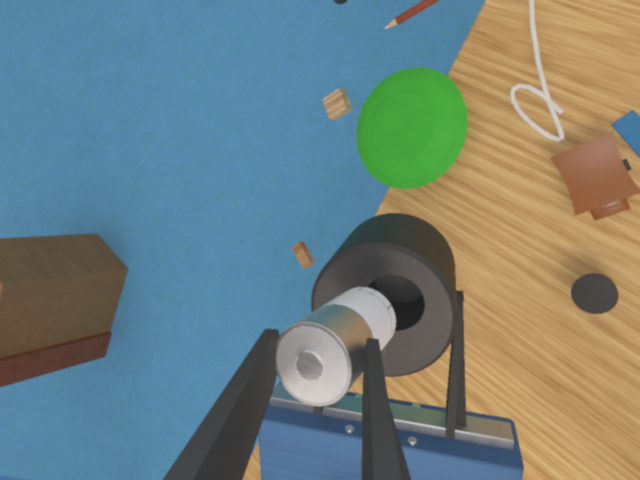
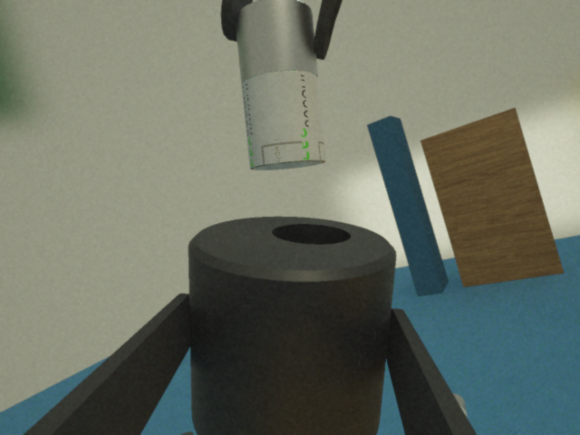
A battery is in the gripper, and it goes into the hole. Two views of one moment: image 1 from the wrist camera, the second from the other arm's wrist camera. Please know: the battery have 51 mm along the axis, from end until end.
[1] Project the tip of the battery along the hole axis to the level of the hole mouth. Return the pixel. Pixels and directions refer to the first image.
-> [373, 296]

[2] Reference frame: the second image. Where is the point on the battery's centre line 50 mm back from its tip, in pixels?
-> [273, 17]

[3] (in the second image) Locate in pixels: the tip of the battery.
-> [288, 166]

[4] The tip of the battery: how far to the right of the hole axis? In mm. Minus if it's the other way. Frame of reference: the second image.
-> -8.9

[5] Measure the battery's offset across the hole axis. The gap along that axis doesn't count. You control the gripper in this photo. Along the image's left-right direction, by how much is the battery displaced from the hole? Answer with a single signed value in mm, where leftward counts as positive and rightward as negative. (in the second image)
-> +8.9 mm

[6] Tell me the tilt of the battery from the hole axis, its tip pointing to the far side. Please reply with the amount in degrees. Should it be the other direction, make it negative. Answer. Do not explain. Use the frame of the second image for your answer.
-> -9

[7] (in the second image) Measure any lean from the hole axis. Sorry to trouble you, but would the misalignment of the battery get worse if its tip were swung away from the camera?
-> No

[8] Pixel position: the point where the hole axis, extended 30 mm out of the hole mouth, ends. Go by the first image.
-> [384, 335]

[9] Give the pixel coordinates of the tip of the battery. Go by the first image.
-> [364, 318]

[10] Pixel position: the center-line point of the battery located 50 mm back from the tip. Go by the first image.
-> [310, 364]

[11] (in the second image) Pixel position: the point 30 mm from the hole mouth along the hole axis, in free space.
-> [315, 145]

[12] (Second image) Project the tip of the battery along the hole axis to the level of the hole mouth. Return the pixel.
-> [285, 230]

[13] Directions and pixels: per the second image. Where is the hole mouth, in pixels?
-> [311, 233]

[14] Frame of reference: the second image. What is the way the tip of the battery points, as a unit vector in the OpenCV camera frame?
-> [0.10, 0.99, 0.05]

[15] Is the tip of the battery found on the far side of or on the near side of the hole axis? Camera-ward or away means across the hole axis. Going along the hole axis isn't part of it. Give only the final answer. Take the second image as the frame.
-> far side

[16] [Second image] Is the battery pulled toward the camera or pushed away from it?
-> pushed

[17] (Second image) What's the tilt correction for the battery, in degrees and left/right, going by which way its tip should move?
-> 8° left

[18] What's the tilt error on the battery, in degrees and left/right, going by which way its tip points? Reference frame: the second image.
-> 8° right

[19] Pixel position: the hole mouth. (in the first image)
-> [393, 303]

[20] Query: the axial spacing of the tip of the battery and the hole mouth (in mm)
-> 22.5 mm

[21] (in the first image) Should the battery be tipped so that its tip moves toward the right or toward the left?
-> Its tip should move toward the left.

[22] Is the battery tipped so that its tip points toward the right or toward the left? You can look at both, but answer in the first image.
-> Its tip points toward the right.
